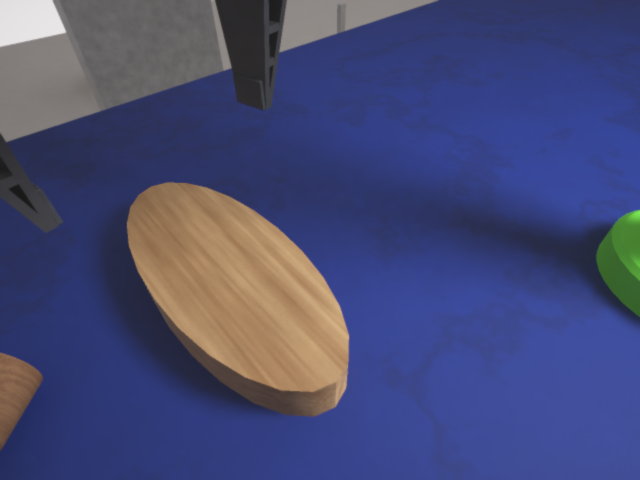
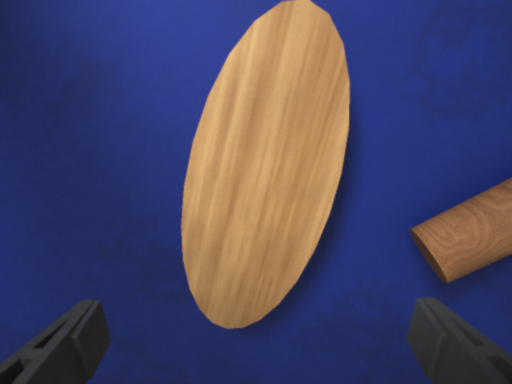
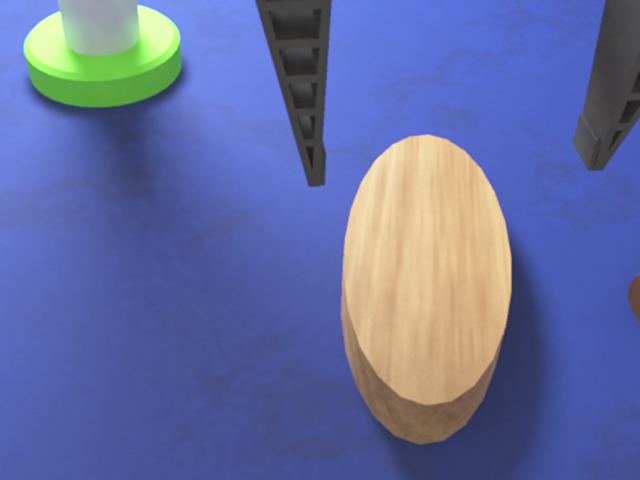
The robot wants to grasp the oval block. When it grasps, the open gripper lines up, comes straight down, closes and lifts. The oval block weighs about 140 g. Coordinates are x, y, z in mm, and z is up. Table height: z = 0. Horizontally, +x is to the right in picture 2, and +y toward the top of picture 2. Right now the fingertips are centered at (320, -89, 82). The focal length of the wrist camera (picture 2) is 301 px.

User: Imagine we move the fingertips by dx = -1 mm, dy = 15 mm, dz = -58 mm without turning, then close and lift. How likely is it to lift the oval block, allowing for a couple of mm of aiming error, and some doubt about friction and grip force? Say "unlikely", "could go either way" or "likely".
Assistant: could go either way
